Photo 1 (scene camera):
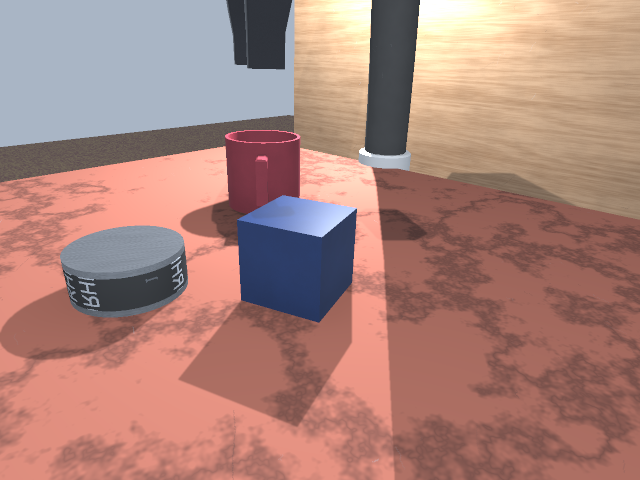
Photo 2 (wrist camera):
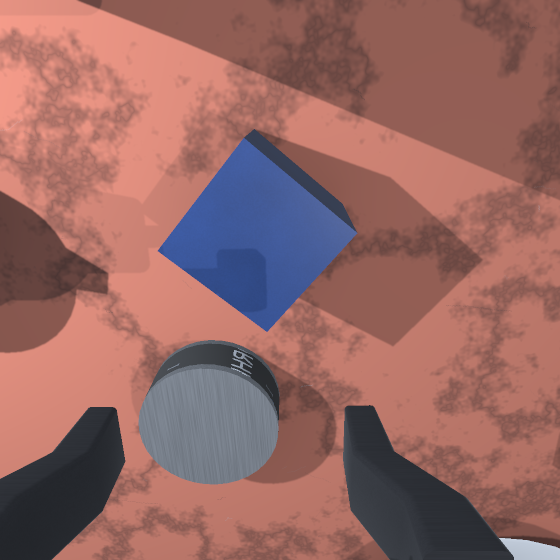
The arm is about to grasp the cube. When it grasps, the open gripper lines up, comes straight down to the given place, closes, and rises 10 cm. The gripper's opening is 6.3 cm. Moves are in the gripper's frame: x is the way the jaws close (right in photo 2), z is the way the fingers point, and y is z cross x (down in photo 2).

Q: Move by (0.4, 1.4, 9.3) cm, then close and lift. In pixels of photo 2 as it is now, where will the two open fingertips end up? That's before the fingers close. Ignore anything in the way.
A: (197, 331) and (329, 330)

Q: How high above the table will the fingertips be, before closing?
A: 7.0 cm

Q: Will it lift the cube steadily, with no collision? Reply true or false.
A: false
